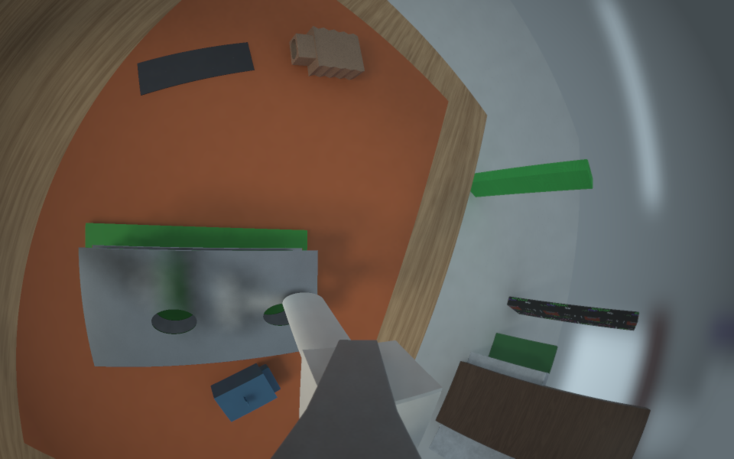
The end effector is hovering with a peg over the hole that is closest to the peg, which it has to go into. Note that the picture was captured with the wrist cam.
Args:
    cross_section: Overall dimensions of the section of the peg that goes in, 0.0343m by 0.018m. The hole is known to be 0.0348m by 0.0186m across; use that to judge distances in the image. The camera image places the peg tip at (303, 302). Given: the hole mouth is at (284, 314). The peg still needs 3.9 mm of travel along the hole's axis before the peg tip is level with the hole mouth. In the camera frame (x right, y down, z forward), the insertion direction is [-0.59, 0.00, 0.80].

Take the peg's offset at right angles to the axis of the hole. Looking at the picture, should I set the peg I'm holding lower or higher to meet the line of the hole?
lower
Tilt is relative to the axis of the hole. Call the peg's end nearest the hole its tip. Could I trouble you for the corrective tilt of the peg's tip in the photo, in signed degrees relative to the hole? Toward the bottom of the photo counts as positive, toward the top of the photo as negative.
+12°
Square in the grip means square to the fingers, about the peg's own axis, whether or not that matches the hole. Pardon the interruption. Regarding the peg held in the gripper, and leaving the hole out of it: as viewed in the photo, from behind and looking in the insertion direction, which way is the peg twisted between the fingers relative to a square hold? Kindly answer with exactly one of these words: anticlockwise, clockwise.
clockwise
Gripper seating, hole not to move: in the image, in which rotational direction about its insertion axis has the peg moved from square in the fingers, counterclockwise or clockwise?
Clockwise
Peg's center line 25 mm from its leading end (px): (311, 317)
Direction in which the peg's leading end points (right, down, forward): [-0.41, -0.21, 0.89]
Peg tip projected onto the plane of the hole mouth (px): (301, 301)
